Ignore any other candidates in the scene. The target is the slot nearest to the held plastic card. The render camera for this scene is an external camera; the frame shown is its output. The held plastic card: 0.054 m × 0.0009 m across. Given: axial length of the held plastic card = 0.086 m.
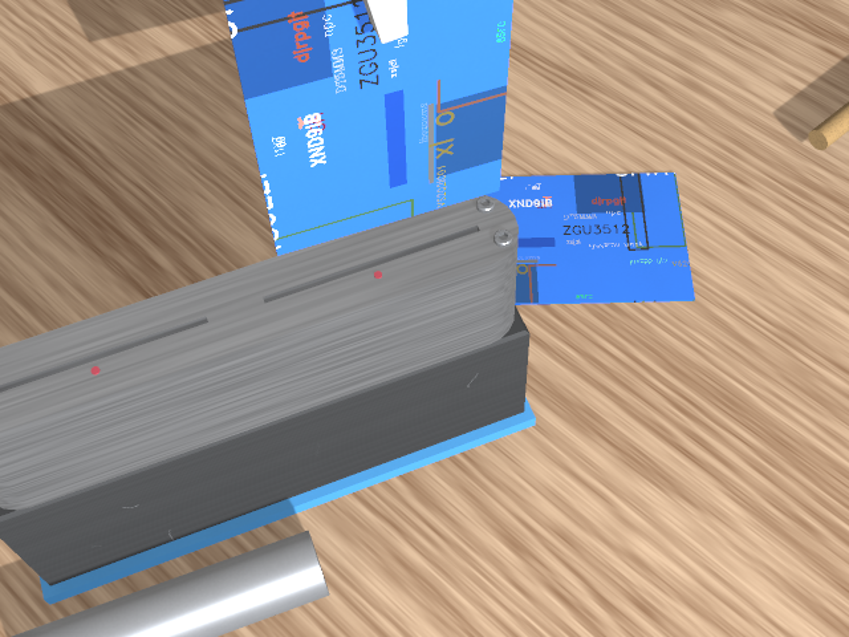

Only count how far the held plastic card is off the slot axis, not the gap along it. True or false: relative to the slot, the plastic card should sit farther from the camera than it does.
False
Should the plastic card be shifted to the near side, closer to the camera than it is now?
Yes
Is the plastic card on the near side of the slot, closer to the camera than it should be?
No
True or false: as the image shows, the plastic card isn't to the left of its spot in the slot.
True
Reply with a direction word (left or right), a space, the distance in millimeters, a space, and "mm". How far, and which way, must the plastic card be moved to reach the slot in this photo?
left 5.3 mm
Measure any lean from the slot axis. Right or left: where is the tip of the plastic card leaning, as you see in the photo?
left
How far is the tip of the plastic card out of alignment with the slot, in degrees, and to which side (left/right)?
2 degrees, left
